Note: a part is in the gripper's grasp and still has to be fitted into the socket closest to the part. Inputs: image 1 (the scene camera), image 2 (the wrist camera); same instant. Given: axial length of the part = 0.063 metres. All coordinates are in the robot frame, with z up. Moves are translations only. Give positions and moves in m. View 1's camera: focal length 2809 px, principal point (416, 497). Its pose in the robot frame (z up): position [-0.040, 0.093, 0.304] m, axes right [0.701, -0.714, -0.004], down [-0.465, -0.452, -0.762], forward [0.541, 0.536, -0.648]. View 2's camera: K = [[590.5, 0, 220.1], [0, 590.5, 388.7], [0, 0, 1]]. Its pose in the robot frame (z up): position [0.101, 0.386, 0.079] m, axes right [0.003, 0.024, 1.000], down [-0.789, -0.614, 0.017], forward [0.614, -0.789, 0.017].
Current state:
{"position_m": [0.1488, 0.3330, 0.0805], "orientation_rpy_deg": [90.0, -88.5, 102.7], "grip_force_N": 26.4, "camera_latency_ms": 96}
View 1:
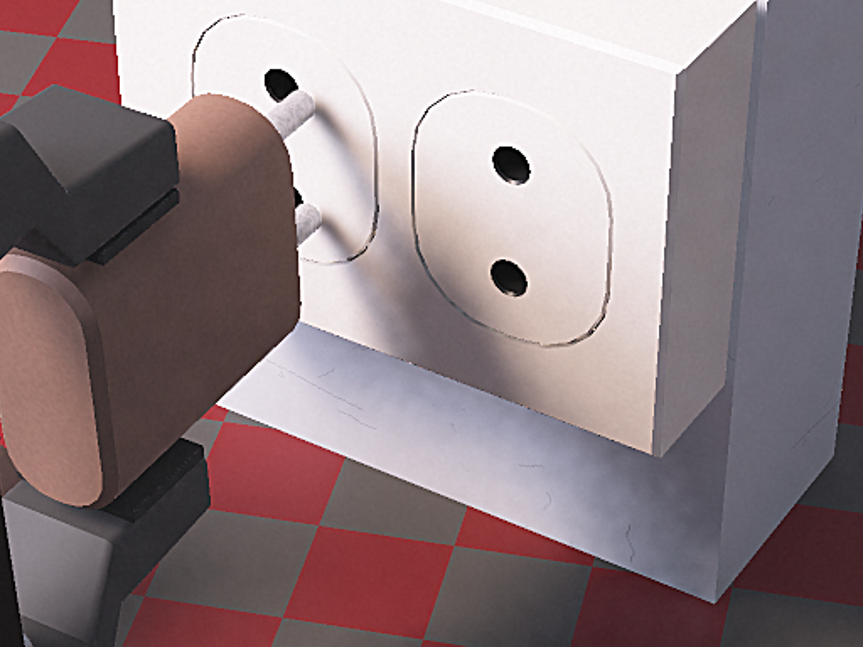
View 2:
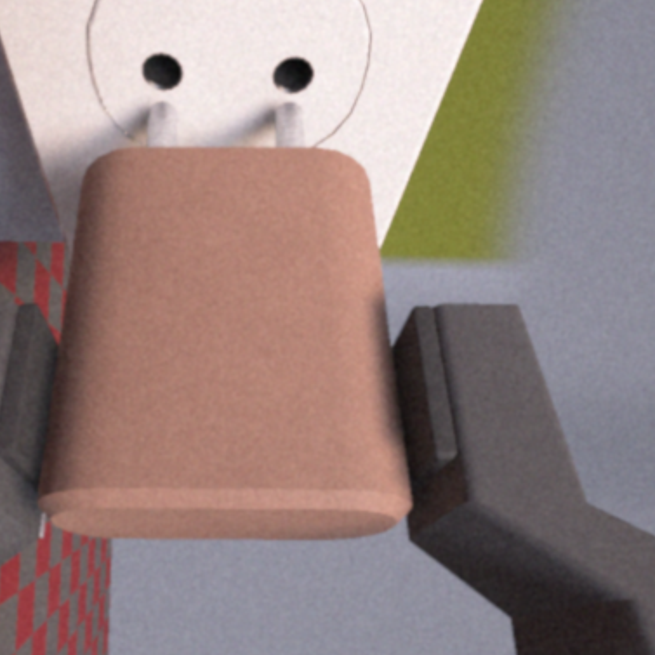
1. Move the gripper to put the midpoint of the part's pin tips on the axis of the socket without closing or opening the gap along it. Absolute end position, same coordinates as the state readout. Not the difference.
[0.1477, 0.3380, 0.0806]
